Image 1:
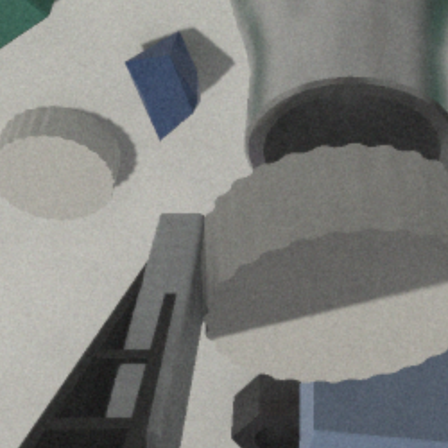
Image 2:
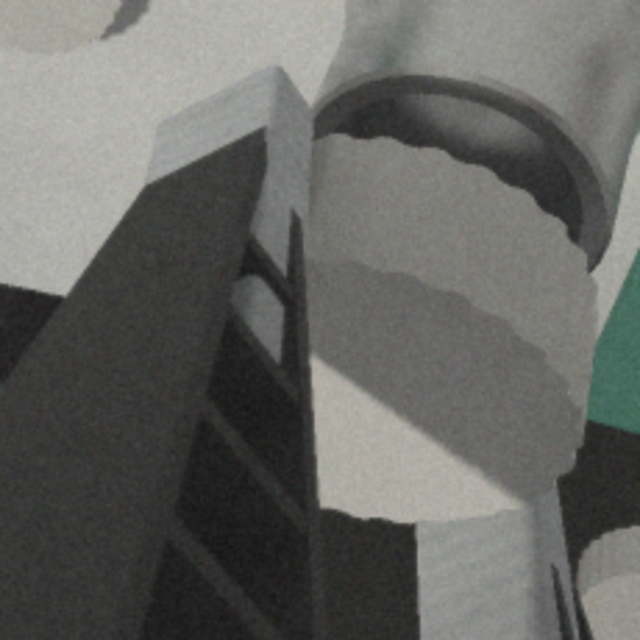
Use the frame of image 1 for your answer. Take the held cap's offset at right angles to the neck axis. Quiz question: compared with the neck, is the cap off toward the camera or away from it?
Away from it
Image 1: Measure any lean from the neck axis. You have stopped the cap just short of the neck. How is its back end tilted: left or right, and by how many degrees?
Right, 6°
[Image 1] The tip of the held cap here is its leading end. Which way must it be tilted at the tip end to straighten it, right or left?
right
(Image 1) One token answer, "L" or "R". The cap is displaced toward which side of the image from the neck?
L
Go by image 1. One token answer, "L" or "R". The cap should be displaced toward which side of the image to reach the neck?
R
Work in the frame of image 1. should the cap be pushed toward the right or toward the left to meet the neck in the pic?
toward the right
